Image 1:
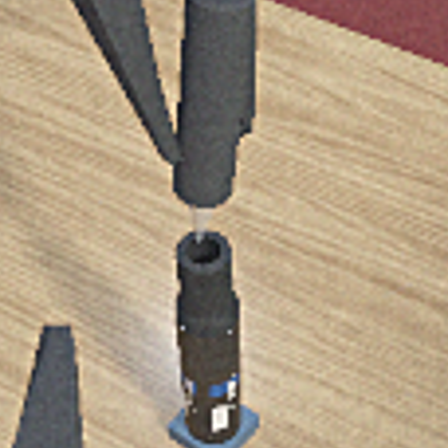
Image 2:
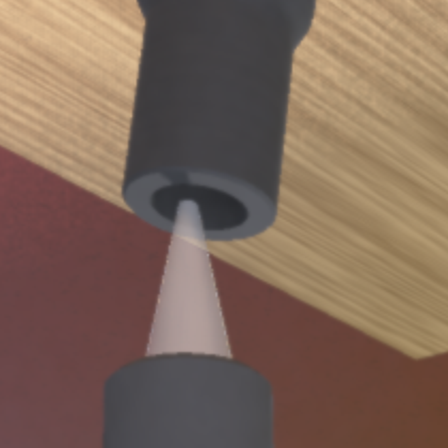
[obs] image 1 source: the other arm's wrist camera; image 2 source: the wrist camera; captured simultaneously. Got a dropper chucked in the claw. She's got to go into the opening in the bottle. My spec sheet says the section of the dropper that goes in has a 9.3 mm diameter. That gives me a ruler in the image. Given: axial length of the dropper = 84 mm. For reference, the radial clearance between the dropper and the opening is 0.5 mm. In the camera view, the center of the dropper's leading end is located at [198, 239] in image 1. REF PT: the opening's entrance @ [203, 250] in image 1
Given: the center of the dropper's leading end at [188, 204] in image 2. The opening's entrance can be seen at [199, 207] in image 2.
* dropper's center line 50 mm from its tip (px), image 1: [210, 103]
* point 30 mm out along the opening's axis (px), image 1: [199, 177]
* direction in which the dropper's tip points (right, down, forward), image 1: [-0.11, 0.62, 0.78]
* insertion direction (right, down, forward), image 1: [-0.01, 0.58, 0.81]
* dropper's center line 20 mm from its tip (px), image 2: [189, 381]
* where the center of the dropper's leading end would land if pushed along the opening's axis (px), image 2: [189, 192]
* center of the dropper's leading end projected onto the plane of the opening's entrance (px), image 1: [198, 242]
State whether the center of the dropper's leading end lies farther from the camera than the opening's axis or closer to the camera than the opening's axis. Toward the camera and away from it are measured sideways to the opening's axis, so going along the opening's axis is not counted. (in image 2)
closer
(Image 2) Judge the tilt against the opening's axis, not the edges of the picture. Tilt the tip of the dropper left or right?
Right
